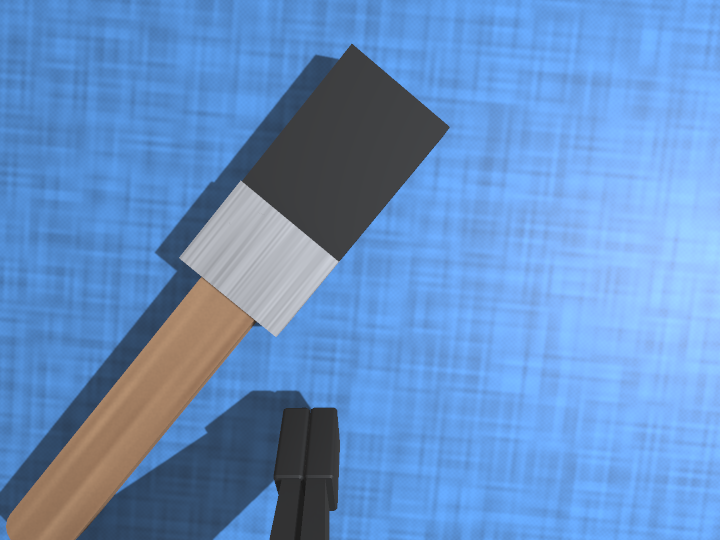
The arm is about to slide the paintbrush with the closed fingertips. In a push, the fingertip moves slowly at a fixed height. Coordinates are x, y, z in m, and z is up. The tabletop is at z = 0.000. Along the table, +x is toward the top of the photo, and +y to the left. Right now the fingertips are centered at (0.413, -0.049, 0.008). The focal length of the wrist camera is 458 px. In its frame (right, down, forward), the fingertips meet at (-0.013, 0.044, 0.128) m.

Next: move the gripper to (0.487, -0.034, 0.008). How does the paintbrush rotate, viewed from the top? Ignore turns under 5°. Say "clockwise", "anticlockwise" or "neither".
anticlockwise

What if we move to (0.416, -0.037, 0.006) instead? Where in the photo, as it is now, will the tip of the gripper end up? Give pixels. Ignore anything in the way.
(271, 412)
